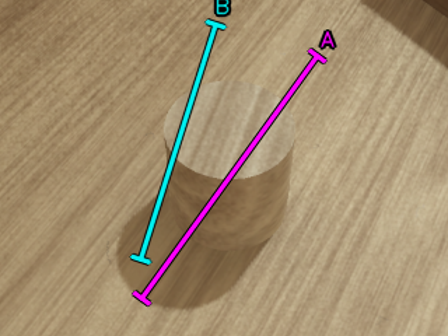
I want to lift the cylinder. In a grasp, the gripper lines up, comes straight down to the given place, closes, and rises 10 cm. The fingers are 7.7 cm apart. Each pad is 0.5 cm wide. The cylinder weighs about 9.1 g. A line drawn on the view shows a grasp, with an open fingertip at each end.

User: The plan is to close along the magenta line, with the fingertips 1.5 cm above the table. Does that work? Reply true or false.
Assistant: true
